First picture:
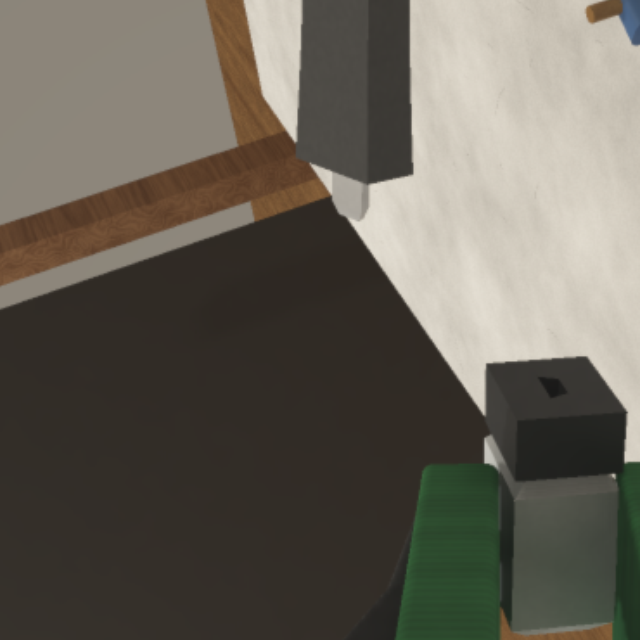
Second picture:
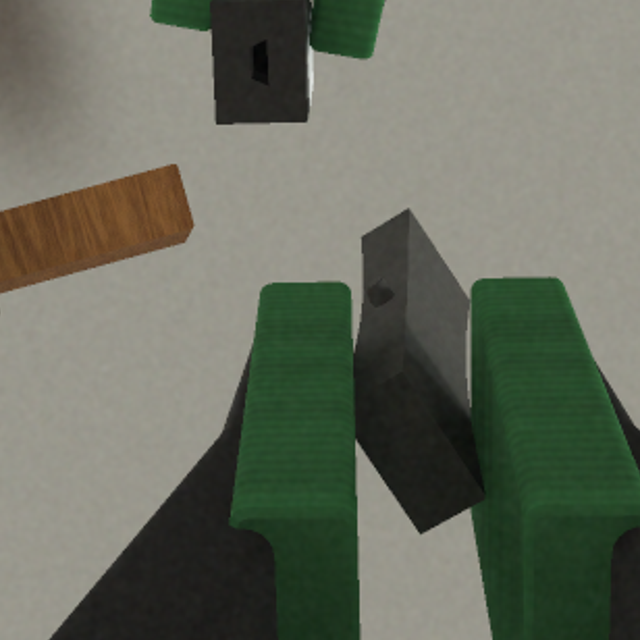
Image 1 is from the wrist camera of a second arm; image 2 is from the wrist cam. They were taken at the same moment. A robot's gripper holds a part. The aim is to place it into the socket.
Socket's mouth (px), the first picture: [553, 386]
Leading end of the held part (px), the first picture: [352, 216]
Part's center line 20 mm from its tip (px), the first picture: [355, 7]
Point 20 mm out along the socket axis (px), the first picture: [562, 172]
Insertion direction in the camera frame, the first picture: [0.02, 0.89, 0.45]
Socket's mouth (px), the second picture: [259, 62]
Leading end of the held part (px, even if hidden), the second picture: [415, 255]
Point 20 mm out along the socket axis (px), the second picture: [246, 101]
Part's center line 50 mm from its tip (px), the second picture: [411, 436]
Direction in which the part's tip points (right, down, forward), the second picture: [0.14, -0.27, 0.95]
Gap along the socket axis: 11.8 mm
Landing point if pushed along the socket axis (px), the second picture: [412, 223]
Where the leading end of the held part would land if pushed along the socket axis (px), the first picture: [356, 328]

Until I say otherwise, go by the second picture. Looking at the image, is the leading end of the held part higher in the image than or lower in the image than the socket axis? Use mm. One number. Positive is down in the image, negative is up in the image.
17.4

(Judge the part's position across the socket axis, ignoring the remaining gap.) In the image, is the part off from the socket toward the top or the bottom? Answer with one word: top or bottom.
bottom

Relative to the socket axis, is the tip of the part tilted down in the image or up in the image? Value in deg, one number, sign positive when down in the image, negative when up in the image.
2

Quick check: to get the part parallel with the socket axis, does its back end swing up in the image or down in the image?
Down

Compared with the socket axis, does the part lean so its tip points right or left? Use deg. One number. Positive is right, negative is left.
2

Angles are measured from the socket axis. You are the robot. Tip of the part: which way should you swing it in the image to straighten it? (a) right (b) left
b

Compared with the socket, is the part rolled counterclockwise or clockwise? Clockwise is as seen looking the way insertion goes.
Counterclockwise

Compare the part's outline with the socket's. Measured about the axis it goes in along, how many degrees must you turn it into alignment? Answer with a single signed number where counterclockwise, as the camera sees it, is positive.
-32 degrees

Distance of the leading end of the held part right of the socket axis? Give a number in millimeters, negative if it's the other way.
17.1

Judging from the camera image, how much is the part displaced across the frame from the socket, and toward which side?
17.1 mm toward the right

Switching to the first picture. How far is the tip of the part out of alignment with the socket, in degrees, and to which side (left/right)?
2 degrees, left
